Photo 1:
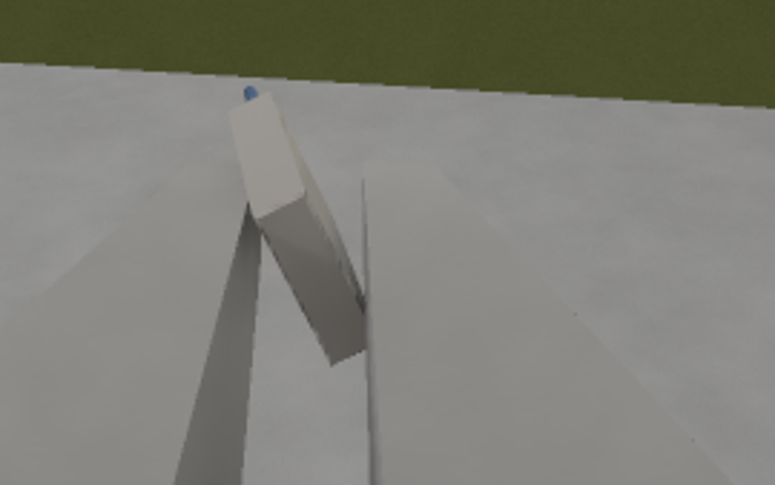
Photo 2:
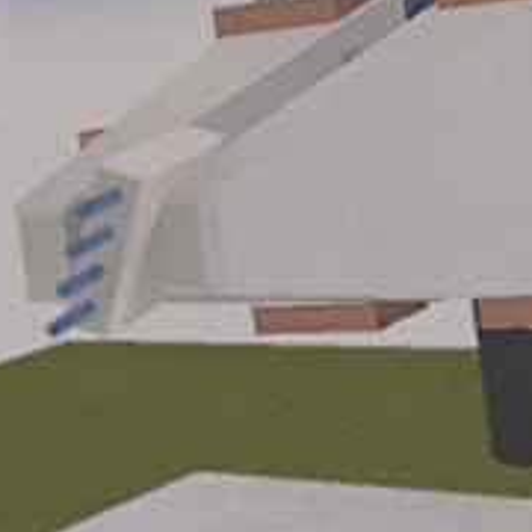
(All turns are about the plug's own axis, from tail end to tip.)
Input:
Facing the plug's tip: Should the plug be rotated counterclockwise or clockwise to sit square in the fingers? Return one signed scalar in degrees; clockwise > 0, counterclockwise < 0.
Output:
-24
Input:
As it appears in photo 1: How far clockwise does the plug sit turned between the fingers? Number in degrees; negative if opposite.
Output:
-24
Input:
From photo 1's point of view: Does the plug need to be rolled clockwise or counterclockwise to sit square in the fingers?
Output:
Clockwise
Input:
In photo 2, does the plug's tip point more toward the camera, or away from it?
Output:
Toward
